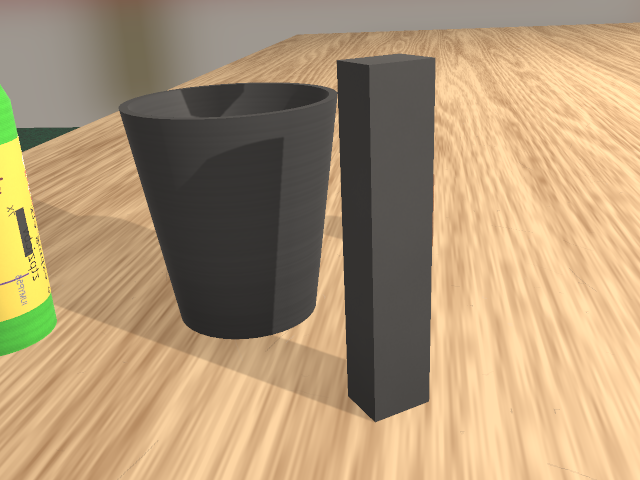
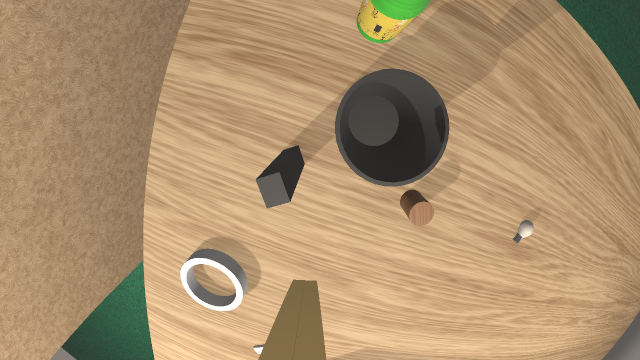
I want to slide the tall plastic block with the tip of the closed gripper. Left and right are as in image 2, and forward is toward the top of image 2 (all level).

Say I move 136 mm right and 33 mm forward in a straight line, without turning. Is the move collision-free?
Yes
